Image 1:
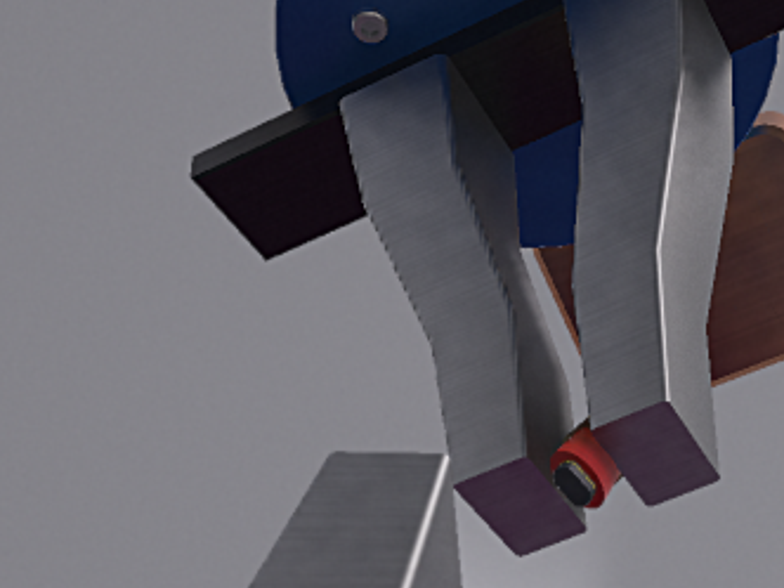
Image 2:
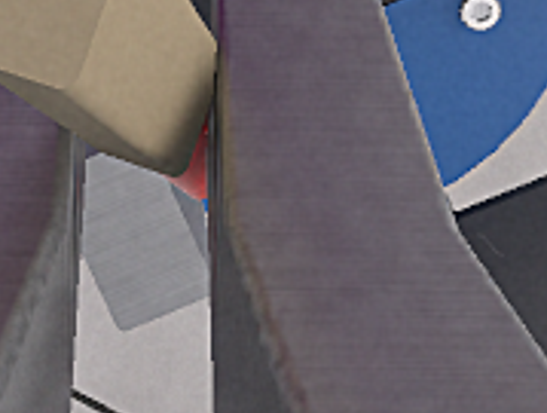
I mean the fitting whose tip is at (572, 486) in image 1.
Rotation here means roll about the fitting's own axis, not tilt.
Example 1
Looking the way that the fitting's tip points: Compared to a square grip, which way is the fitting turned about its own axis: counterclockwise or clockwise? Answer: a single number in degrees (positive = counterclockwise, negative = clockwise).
-18.5

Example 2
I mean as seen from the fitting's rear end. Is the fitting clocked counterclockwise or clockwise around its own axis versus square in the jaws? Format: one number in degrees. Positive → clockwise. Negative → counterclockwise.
18.5

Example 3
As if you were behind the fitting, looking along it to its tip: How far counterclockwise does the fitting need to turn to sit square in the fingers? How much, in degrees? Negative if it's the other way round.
18.5

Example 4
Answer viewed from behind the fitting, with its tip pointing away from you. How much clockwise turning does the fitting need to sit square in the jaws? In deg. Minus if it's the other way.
-18.5
